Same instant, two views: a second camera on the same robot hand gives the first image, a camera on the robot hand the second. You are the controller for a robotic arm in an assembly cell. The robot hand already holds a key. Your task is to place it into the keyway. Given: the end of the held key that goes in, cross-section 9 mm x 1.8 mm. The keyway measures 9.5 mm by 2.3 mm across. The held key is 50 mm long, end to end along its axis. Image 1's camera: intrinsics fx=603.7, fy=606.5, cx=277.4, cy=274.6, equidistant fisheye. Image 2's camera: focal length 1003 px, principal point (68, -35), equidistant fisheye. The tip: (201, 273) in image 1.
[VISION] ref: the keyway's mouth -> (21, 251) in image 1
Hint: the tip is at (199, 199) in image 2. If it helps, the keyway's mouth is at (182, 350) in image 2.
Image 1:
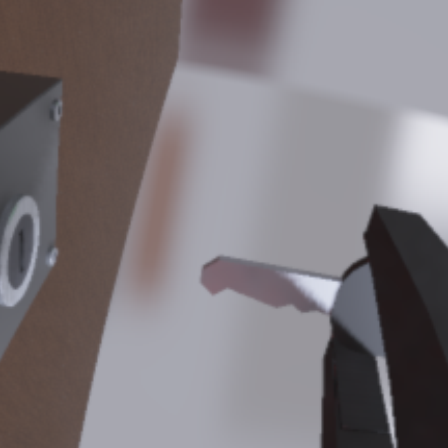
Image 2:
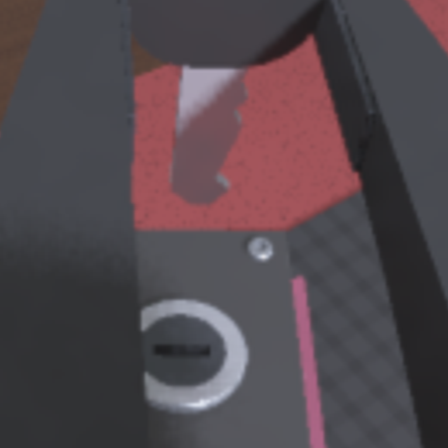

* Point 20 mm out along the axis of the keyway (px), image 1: (119, 269)
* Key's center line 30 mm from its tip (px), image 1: (351, 300)
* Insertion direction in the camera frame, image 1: [-0.98, -0.17, -0.10]
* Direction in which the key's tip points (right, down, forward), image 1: [-0.98, -0.18, -0.10]
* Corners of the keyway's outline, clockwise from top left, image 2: (153, 344), (210, 344), (210, 356), (153, 355)
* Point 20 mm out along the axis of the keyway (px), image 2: (193, 281)
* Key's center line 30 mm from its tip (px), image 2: (220, 40)
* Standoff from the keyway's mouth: 35.6 mm
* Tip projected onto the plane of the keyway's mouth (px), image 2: (180, 335)
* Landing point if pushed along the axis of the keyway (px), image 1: (26, 242)

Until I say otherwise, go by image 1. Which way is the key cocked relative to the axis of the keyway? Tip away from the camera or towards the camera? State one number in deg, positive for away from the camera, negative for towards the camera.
0

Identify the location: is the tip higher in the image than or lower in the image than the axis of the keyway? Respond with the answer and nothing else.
Higher

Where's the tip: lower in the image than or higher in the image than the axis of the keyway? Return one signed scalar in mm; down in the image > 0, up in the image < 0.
-1.9

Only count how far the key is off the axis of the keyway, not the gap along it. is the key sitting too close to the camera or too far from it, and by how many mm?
too far from the camera, 2.4 mm

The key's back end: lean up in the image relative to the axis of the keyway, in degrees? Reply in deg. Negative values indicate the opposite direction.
0

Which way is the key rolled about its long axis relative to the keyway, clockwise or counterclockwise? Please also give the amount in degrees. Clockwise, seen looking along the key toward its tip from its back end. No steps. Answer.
Counterclockwise, 3 deg
